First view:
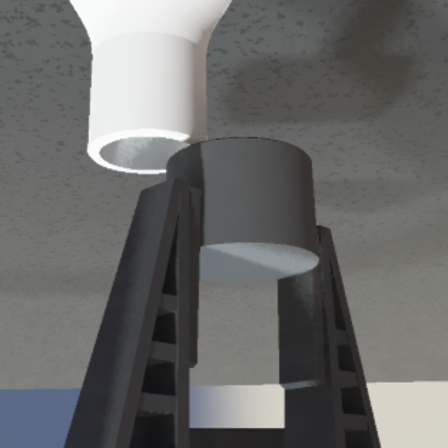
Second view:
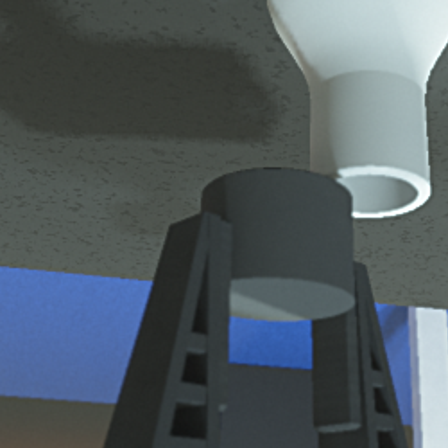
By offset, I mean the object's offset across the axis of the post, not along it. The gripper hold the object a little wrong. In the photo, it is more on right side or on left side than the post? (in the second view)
Left side
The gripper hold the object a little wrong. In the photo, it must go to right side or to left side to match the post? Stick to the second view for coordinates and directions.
Right side
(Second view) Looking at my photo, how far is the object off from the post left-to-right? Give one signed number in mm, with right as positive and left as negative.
-13 mm
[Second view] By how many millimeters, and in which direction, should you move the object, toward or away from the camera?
2 mm away from the camera
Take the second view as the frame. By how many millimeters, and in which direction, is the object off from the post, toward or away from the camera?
2 mm toward the camera
